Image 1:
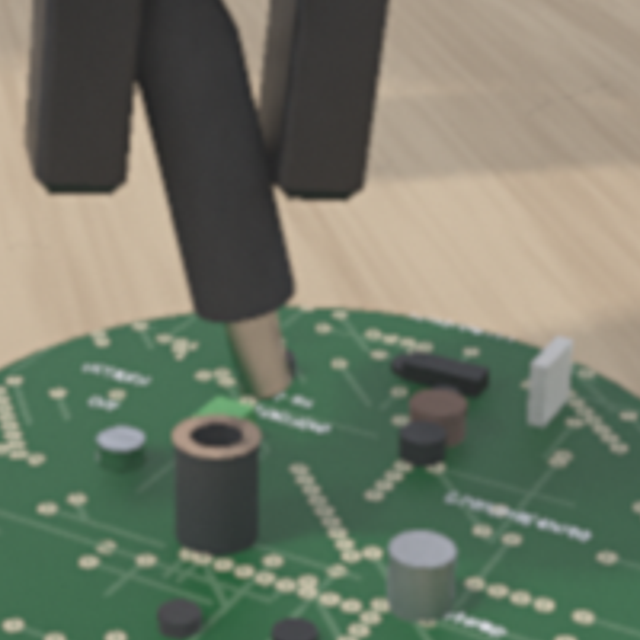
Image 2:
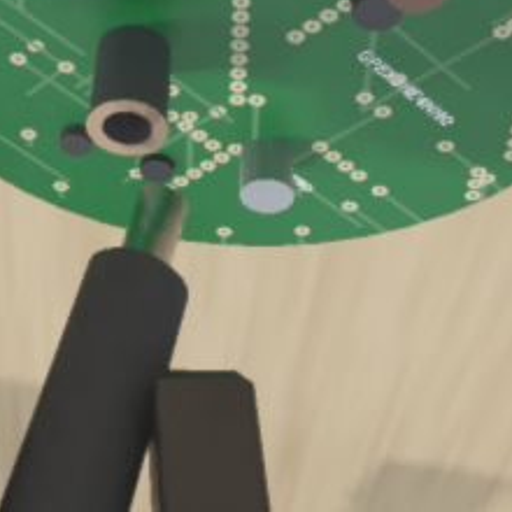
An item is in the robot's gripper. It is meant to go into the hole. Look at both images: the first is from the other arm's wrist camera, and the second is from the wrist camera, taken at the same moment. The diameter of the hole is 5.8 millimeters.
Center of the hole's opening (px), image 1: [216, 435]
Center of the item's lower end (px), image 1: [266, 390]
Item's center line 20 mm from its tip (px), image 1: [225, 217]
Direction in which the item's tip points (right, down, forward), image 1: [0.22, 0.89, 0.40]
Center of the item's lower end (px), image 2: [165, 196]
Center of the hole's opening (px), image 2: [127, 128]
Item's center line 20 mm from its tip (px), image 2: [112, 361]
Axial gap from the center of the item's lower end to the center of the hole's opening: 6.4 mm
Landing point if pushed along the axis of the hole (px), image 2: [167, 149]
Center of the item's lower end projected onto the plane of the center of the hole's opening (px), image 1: [266, 445]
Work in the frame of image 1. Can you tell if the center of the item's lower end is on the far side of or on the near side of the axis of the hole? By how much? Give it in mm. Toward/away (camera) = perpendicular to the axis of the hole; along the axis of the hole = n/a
2.1 mm to the near side
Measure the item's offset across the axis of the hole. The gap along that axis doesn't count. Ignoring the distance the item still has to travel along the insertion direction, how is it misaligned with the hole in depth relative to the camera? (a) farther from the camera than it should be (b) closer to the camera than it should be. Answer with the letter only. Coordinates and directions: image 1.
b
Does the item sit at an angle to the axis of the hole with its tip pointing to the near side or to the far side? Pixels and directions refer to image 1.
Far side
